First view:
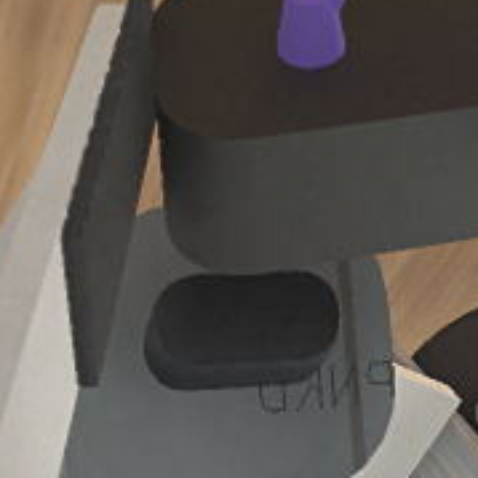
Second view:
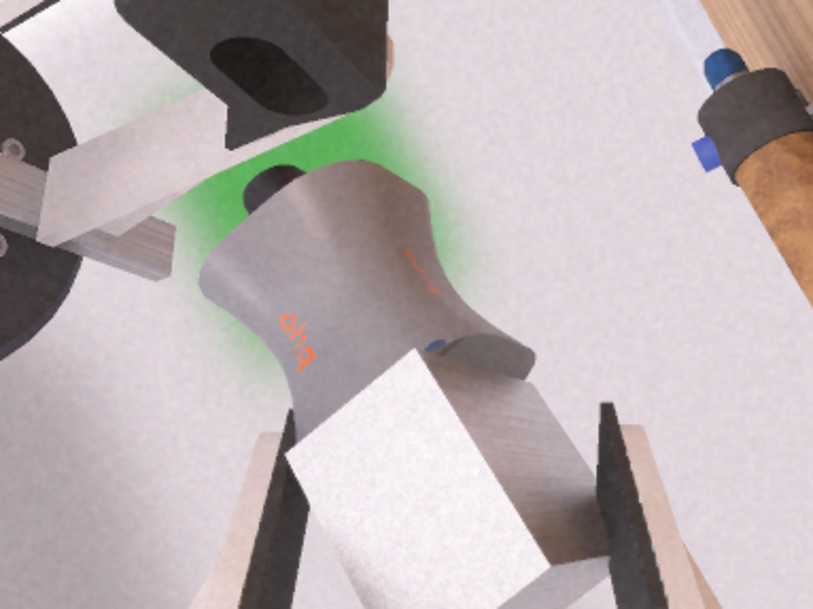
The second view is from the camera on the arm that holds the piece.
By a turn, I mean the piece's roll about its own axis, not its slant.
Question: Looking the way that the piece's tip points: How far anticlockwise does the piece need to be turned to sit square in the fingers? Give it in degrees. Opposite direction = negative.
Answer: -28

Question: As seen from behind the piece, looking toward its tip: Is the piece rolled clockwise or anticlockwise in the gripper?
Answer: anticlockwise

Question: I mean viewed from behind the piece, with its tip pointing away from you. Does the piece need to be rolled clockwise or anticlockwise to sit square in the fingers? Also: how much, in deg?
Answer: clockwise, 28 degrees

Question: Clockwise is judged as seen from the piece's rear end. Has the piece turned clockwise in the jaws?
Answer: no
